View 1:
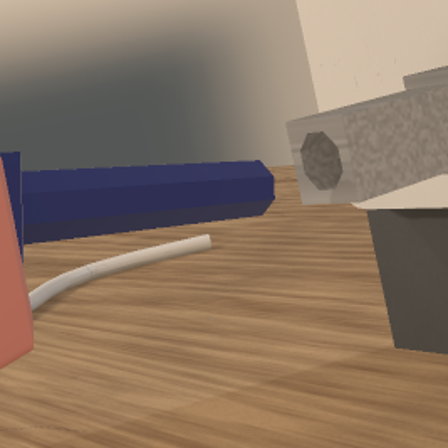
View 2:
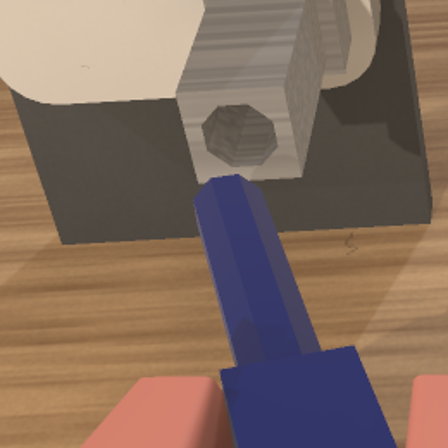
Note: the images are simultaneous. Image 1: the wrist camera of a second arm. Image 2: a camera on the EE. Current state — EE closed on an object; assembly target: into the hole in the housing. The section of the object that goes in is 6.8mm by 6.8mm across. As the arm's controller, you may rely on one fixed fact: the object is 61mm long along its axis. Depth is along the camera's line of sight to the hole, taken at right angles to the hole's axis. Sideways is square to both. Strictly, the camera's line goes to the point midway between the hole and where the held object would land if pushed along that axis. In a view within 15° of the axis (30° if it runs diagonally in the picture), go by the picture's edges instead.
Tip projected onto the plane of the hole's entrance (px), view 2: [245, 141]
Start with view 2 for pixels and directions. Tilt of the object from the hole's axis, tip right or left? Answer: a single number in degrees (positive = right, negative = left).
-12
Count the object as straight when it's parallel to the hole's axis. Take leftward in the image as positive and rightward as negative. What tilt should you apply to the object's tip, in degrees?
-12°
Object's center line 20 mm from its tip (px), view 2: [255, 288]
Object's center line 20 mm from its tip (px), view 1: [148, 196]
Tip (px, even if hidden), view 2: [228, 204]
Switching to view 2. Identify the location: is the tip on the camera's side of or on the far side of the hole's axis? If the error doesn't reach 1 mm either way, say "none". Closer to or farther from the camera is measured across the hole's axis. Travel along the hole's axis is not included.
none
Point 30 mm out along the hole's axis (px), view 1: [129, 218]
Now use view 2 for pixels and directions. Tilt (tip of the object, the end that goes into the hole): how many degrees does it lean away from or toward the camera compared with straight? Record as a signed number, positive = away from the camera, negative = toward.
16°
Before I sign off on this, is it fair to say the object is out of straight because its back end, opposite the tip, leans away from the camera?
No
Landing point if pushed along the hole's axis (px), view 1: [324, 166]
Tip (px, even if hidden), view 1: [254, 187]
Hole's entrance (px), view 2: [239, 136]
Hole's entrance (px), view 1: [321, 161]
